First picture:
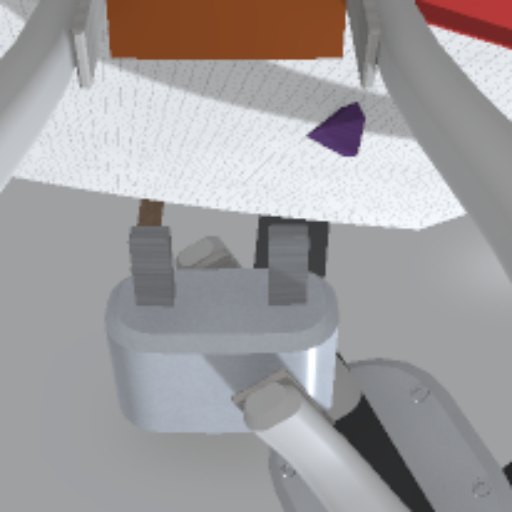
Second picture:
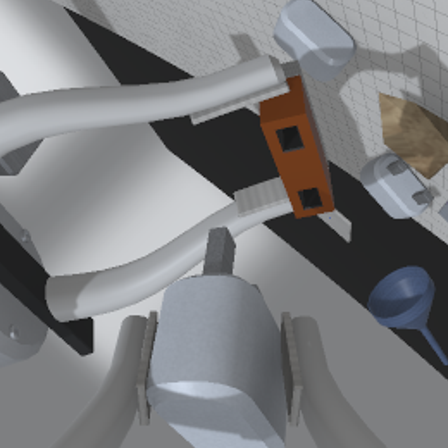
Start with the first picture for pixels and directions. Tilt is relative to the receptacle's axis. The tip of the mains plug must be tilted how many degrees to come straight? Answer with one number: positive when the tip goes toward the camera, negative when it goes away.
+5°

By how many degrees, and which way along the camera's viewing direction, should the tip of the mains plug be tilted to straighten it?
5° toward the camera

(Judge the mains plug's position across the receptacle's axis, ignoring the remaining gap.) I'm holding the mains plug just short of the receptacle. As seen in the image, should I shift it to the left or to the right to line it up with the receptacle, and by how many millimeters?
To the right, 1.4 mm

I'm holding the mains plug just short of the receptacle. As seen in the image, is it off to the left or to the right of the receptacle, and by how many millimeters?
To the left, 1.4 mm

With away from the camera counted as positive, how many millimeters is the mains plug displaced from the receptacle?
-17.0 mm

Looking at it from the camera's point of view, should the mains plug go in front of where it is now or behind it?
behind
